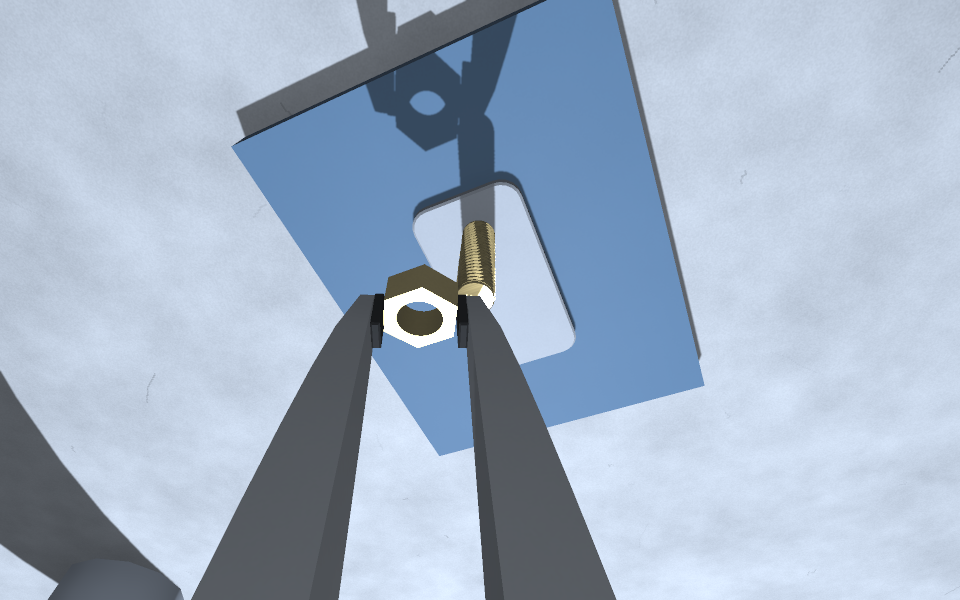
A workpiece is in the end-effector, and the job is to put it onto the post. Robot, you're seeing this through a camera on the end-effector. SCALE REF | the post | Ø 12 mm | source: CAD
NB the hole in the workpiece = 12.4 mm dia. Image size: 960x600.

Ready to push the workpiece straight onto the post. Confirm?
No. Swing the workpiece's tail end 3.5 degrees to the left and 6.8 degrees nearer to the camera, pivoting on its leading end. Shift the workpiece 15 mm to the right and 1 mm further from the camera. Then push it straight on.

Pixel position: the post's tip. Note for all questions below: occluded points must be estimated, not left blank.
(474, 299)

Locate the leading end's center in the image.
(422, 294)

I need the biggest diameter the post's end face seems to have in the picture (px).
40 px

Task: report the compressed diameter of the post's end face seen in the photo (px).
33 px

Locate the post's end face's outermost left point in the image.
(455, 296)

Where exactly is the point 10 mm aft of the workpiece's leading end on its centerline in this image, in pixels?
(419, 318)

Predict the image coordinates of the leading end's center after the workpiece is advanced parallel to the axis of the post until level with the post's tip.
(423, 290)

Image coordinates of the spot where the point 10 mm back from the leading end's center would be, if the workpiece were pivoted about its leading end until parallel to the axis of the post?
(417, 315)
